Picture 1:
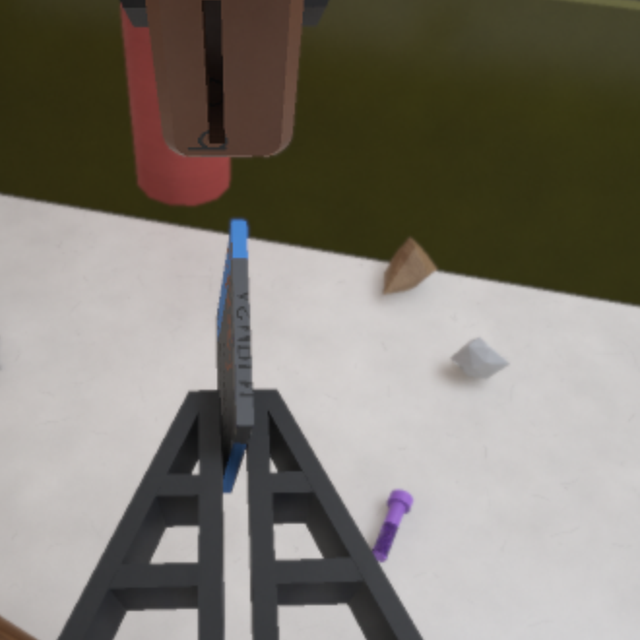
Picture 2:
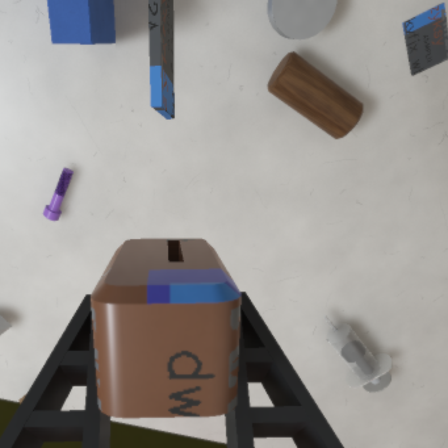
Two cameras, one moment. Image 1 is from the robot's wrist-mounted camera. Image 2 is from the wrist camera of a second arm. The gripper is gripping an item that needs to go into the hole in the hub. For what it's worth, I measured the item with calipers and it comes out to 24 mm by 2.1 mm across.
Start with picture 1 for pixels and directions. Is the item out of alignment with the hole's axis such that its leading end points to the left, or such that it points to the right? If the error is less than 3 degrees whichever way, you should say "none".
none
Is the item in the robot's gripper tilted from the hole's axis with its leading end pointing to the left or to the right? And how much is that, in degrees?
0.0 degrees
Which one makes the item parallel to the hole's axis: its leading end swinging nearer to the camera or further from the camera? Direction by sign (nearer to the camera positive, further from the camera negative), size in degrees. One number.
0.0
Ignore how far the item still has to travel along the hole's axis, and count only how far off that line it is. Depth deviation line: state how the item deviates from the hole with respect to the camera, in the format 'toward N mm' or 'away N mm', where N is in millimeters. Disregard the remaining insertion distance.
away 13.9 mm
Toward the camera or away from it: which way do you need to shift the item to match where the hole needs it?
Toward
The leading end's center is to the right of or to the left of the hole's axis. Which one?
Right
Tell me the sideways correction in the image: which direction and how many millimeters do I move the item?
Left, 1.9 mm
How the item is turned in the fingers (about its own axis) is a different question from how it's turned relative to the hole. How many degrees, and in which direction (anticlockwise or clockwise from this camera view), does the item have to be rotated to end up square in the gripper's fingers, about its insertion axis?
7.0°, anticlockwise
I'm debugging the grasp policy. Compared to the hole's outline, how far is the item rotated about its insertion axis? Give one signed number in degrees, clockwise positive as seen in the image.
7.0°
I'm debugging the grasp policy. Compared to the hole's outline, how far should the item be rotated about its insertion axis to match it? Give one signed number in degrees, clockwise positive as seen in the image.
-7.0°
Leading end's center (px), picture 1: (229, 273)
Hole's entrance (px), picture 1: (214, 79)
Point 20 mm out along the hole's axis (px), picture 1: (215, 174)
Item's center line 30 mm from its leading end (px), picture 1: (233, 450)
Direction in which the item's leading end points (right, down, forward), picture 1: [-0.03, -0.89, 0.45]
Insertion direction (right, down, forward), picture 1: [-0.03, -0.89, 0.45]
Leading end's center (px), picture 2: (164, 113)
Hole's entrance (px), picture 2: (174, 249)
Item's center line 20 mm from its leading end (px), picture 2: (162, 4)
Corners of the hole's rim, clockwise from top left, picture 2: (167, 240), (179, 240), (183, 262), (168, 262)
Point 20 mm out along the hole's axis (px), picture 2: (173, 143)
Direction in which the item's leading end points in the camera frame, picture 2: [0.01, 0.95, 0.32]
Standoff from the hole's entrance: 26.6 mm
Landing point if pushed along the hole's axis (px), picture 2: (165, 239)
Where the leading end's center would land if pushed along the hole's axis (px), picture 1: (227, 150)
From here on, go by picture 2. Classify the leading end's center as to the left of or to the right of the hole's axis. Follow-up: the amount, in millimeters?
Left, 1.9 mm
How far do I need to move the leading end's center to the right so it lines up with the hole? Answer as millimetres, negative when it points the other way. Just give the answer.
1.9
